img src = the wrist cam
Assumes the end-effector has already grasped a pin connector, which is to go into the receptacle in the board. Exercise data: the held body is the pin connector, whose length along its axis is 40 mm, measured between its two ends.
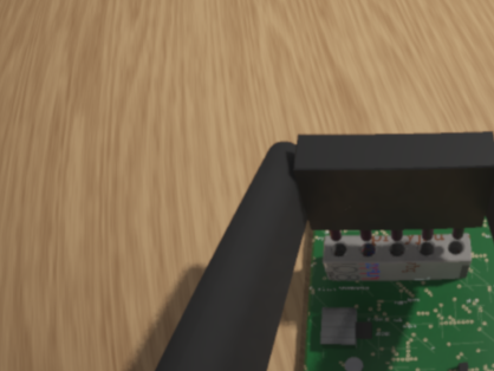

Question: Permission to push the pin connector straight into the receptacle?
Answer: Yes. It's lined up and straight, so slide it straight in.
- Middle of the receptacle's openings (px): (397, 248)
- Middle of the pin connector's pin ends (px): (396, 236)
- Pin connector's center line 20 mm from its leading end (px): (396, 199)
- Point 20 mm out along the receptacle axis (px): (396, 214)
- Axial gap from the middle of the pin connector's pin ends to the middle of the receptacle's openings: 0.72 cm
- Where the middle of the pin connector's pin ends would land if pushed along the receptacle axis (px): (397, 247)
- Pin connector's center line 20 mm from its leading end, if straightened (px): (396, 198)
